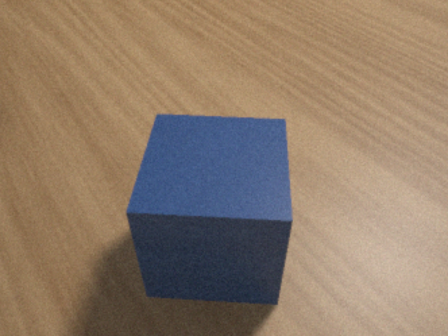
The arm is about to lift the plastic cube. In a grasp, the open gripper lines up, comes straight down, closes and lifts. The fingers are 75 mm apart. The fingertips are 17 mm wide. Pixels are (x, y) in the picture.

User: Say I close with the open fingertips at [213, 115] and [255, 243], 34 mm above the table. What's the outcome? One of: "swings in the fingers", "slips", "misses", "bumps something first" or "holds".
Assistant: bumps something first
